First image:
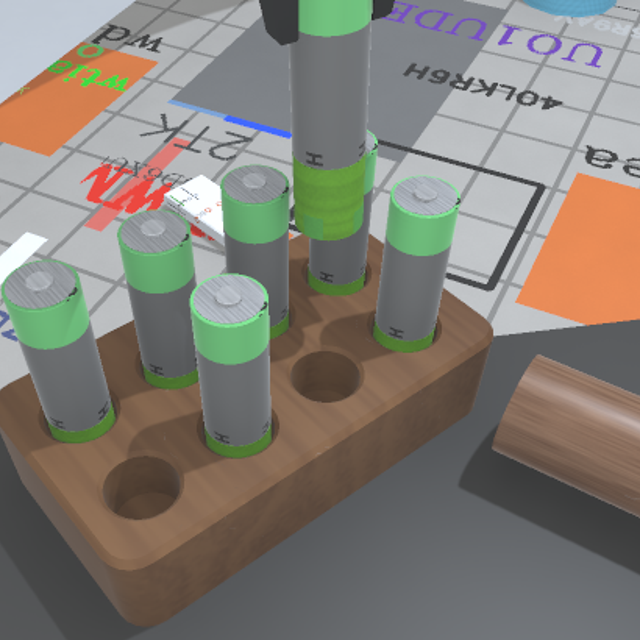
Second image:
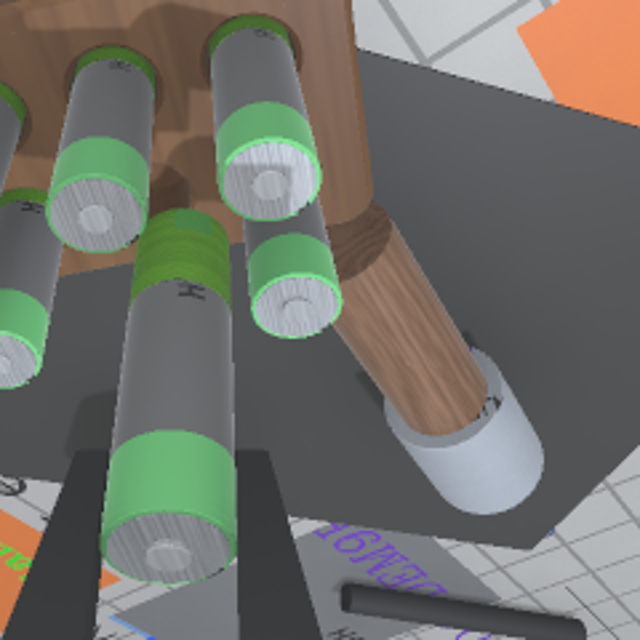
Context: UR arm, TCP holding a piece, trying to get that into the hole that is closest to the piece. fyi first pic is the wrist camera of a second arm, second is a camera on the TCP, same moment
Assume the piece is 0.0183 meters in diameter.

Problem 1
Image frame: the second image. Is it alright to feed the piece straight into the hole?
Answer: Not yet. Shift the piece 7.5 mm left and 18.0 mm to the far side. Then push it straight in.

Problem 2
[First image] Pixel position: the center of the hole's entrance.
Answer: (325, 373)

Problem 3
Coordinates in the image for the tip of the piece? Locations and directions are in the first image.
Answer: (328, 220)

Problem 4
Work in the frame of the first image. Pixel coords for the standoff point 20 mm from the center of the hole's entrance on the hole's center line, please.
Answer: (328, 322)

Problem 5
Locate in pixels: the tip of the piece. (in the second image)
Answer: (183, 244)

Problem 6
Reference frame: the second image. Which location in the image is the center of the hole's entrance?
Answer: (150, 199)

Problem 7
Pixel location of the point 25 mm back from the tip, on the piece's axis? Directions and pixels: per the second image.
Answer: (179, 334)

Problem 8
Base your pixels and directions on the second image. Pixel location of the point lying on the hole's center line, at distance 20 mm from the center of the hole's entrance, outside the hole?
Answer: (148, 251)

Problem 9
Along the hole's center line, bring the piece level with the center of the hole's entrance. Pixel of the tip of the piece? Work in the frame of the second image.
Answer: (183, 139)

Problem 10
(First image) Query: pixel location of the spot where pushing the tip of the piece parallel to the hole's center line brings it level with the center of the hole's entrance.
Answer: (323, 326)

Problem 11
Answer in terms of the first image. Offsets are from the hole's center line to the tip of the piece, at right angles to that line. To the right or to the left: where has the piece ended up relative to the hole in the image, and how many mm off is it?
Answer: To the left, 1.5 mm
